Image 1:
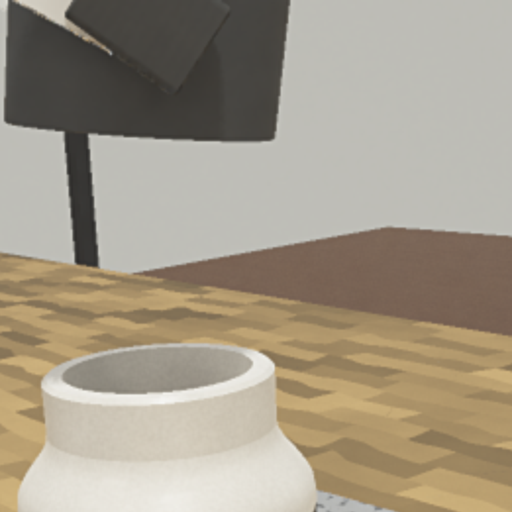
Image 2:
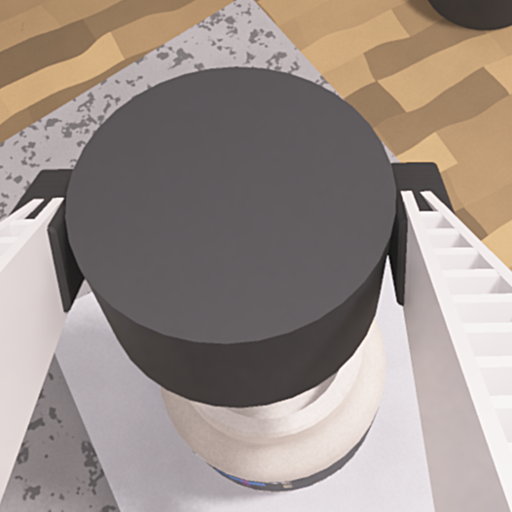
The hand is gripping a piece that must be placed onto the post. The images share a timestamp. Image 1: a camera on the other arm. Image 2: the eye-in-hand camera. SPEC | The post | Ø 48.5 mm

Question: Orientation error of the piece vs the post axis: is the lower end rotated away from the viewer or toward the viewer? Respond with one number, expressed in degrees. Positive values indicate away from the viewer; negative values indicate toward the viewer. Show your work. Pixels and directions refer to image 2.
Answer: If it were straight, the piece would be seen about 20° from end-on
It's seen about 28° from end-on
Its top leans 28 - 20 = 8° away from the viewer, so its lower end points toward the viewer
Final answer: -8

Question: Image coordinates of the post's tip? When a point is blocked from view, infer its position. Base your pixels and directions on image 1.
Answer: (156, 368)

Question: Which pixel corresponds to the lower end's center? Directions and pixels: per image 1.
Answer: (139, 130)

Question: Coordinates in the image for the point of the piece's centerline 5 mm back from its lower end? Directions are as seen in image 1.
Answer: (141, 103)

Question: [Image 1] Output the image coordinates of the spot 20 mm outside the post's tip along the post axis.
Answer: (150, 272)

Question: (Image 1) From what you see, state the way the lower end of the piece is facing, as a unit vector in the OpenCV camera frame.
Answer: [-0.06, 0.94, 0.34]

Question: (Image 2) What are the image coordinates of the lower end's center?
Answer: (244, 274)

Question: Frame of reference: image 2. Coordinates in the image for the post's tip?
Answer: (266, 337)

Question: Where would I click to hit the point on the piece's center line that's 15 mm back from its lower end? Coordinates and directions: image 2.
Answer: (238, 235)

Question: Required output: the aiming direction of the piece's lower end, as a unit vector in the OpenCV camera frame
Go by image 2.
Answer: [-0.01, 0.51, 0.86]

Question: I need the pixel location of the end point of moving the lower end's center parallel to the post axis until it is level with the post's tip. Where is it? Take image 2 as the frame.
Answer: (260, 338)

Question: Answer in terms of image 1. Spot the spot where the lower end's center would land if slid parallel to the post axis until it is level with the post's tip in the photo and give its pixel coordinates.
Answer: (155, 367)
